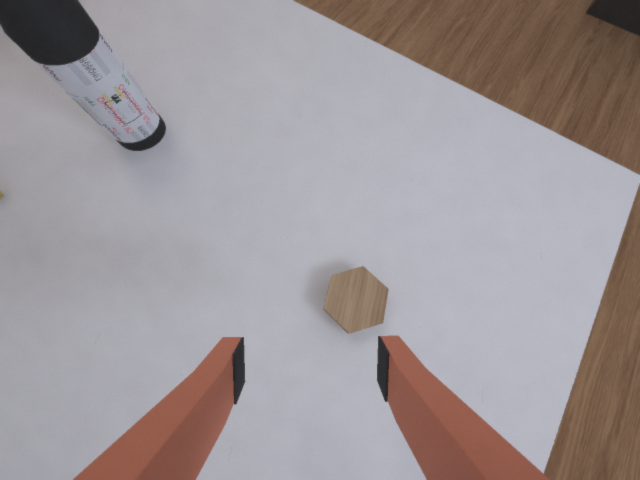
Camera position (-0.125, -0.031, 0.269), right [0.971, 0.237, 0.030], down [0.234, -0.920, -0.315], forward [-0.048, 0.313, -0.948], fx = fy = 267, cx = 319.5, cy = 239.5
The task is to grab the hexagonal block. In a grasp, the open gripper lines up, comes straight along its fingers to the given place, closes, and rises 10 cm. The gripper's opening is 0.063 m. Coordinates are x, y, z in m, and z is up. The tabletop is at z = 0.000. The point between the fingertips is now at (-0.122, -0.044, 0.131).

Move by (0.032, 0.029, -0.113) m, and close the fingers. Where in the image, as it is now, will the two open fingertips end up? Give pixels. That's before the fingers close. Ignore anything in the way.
(319, 321) and (388, 320)

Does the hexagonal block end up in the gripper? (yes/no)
no
